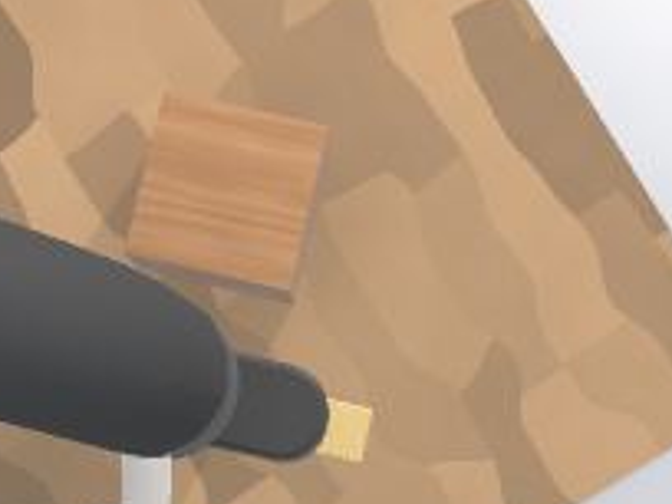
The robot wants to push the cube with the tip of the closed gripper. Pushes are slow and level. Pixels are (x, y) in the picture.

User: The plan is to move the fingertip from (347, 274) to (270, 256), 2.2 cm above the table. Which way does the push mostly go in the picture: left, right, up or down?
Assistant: left

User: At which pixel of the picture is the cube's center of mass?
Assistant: (230, 199)

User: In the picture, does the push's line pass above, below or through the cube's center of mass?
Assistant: Below it

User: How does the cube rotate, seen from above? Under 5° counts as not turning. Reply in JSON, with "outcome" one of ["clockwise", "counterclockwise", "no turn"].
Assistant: {"outcome": "clockwise"}
